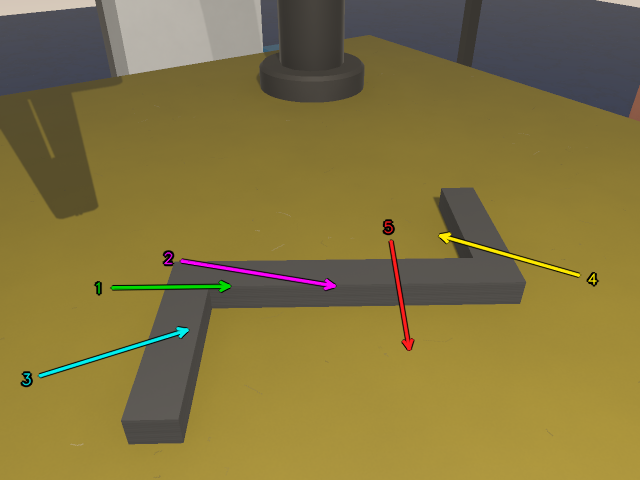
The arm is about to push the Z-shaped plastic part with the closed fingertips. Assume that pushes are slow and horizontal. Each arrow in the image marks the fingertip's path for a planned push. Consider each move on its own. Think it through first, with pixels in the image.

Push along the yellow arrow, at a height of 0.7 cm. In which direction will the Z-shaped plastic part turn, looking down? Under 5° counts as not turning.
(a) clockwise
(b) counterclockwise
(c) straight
Center of mass: (345, 282)
Path: (578, 275) to (440, 235)
Looking along the push, its line passes 5.3 cm right of the center of mass.
Pushing on the right turns it counterclockwise.
Answer: b

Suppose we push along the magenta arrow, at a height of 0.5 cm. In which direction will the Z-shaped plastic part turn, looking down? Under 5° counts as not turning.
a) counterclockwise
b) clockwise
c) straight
Center of mass: (345, 282)
Path: (181, 261) to (333, 285)
Looking along the push, its line passes 0.3 cm right of the center of mass.
The fingertip meets that side 74° from head-on, so it slides along it, and the force ends up right of the center of mass.
That turns it counterclockwise.
Answer: a
